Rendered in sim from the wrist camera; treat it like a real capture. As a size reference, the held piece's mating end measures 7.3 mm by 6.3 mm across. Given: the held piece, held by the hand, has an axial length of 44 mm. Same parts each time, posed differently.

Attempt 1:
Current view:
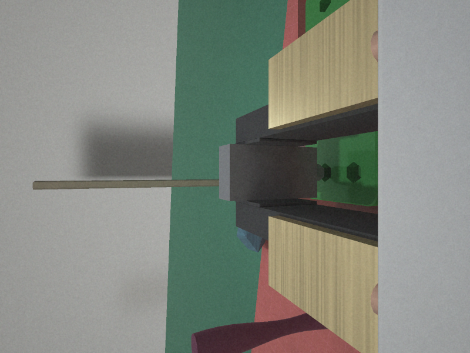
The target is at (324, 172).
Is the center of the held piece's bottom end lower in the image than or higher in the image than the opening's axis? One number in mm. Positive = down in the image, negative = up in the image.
0.0

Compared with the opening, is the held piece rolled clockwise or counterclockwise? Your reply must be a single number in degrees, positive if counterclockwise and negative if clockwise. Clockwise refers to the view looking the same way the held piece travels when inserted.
0

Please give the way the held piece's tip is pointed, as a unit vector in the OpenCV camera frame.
[0.93, 0.00, 0.38]

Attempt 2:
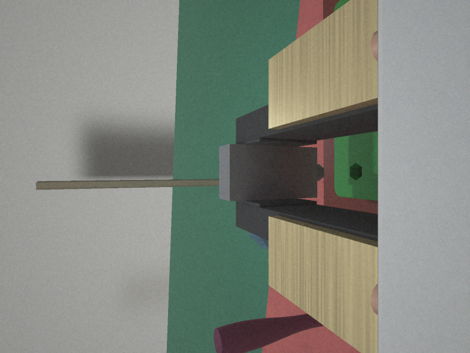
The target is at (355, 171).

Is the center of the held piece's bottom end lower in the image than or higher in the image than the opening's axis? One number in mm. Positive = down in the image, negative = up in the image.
0.3

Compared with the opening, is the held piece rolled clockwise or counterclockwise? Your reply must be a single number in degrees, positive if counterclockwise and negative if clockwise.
0

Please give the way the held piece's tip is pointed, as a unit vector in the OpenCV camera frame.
[0.93, 0.00, 0.38]

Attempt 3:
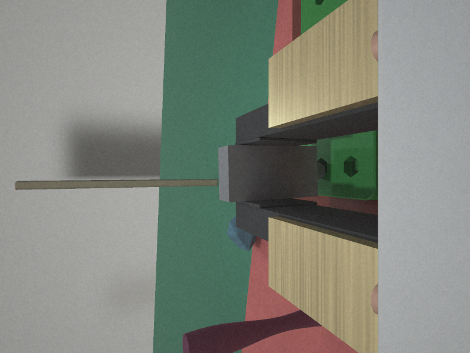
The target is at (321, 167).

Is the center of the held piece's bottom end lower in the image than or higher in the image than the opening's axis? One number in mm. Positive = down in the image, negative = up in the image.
1.6

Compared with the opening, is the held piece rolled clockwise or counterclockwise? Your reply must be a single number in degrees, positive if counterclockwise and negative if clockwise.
0

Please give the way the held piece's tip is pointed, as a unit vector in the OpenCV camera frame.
[0.93, -0.03, 0.36]

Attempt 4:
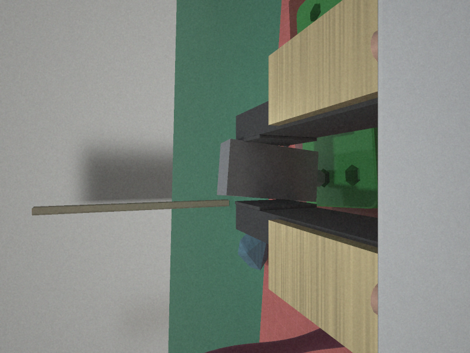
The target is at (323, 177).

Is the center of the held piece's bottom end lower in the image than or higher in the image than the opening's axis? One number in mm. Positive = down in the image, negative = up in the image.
0.3

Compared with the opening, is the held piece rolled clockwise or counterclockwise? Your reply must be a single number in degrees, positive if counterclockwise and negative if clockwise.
-1

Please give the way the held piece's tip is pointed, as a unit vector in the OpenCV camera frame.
[0.93, 0.10, 0.34]

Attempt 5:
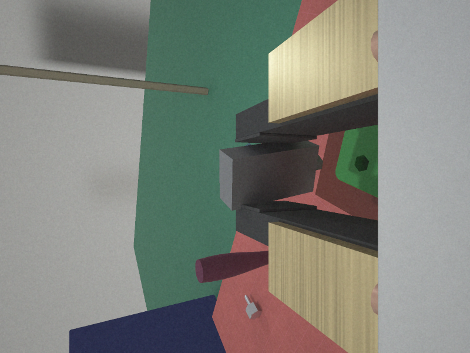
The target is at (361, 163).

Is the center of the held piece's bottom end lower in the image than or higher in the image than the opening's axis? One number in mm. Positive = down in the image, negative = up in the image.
-0.8

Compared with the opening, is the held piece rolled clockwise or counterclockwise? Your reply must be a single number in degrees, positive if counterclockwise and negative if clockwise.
-2

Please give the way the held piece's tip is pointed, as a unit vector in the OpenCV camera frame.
[0.90, -0.16, 0.41]

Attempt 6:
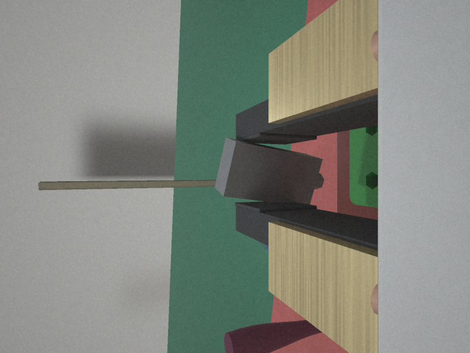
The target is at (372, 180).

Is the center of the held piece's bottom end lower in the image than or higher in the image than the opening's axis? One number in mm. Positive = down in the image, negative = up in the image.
0.1

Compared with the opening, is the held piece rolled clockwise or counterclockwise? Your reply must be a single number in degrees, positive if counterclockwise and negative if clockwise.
-14

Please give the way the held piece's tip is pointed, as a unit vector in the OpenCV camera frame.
[0.91, 0.14, 0.38]

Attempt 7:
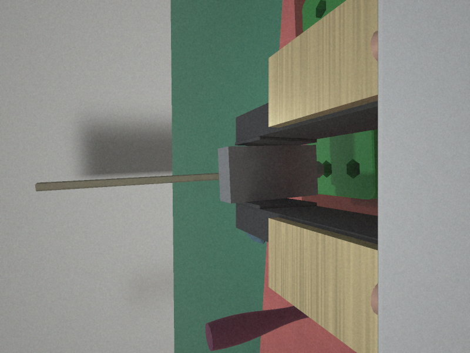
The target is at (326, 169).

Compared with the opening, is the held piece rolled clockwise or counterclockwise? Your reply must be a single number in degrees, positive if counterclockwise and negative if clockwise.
0

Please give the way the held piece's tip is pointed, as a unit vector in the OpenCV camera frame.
[0.93, -0.05, 0.38]

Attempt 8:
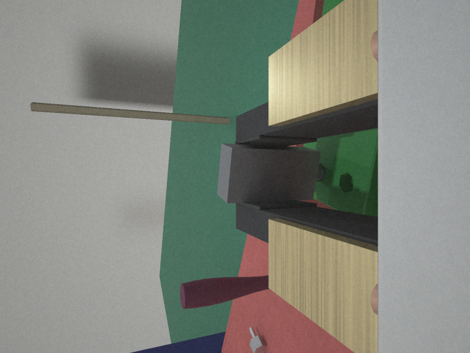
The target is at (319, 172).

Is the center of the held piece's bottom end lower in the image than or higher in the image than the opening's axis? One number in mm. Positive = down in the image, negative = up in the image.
0.1

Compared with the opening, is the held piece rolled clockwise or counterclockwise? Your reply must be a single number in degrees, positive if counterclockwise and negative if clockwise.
0

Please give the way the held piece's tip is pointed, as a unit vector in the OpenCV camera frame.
[0.93, 0.00, 0.38]
